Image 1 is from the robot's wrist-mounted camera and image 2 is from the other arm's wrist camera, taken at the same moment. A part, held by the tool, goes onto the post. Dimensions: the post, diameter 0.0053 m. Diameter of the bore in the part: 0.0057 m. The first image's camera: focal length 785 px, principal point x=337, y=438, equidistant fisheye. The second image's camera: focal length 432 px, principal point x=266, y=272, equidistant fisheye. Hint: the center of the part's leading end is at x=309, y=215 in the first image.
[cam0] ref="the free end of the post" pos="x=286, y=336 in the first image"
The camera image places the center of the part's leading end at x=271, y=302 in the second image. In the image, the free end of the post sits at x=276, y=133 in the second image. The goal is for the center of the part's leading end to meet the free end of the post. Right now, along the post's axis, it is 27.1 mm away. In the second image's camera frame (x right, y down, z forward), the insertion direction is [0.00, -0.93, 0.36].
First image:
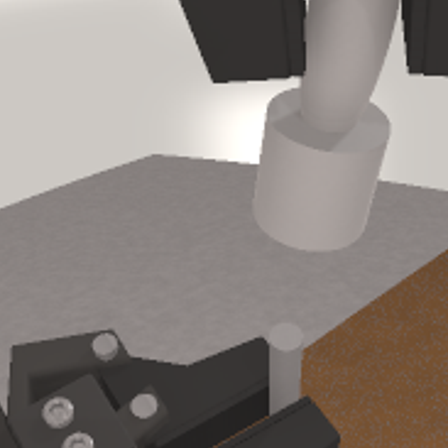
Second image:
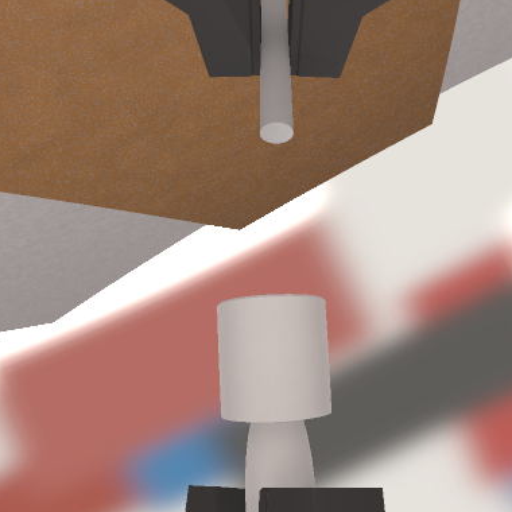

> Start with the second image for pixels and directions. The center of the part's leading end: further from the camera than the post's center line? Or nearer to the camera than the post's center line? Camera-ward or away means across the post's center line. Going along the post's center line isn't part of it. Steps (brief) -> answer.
The second image: leading end at x=271, y=302, post at x=276, y=133
The first image: leading end at x=309, y=215, post at x=286, y=336
Let g be the gap along the axis, d the offset away from the second image's camera, and s the offset to the right in the second image
s ≈ -1.1 mm
In the second image it looks 22.3 mm out along the axis: 0.77 g + 0.64 d + 0.01 s = 22.3
In the first image it looks 2.3 mm across the axis (right is positive): 0.8 d - 0.59 s = 2.3
Solving: g = 27.3 mm, d = 2.1 mm
Answer: further
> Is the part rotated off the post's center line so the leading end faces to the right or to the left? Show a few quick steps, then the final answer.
Leading end at x=271, y=302
20 mm back along its center line: x=278, y=450
If it were straight, that would be at x=271, y=453
The difference has a component of 6.4 px to the right
At about 7.75 px/mm, that's 6.4 / 7.75 = 0.8 mm
Its back end leans asin(0.8 / 20) = 2° that way, so its leading end points to the left
Answer: left
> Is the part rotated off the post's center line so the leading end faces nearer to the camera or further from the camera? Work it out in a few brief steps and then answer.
If it were straight, the part would be seen about 73° from end-on
It's seen about 82° from end-on
Its back end leans 82 - 73 = 9° further from the camera, so its leading end points nearer to the camera
Answer: nearer
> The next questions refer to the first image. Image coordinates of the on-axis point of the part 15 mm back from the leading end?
x=329, y=118
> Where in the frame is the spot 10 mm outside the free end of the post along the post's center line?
x=287, y=297
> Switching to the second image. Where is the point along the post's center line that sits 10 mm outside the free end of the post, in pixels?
x=277, y=185
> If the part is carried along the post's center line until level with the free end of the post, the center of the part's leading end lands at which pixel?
x=270, y=141
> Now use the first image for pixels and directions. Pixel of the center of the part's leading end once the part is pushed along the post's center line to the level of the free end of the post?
x=301, y=335
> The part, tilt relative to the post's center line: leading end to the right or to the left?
left
